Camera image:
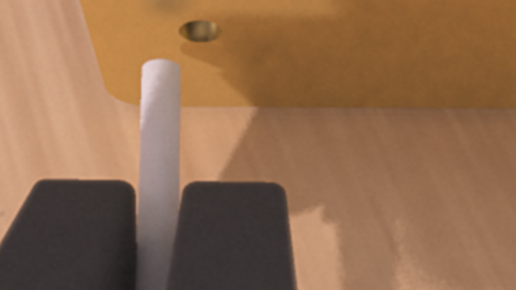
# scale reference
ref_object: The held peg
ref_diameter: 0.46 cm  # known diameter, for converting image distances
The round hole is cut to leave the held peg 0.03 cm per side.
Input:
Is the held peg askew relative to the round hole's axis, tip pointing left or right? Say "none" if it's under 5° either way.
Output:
none
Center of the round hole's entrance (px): [200, 31]
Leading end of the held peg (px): [161, 68]
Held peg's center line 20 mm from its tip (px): [158, 228]
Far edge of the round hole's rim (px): [199, 42]
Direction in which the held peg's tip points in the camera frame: [-0.02, -0.89, 0.46]
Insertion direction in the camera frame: [0.01, -0.90, 0.44]
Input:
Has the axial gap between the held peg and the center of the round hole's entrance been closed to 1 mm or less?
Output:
No
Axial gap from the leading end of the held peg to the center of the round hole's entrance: 4.8 mm
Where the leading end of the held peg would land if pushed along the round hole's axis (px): [163, 34]
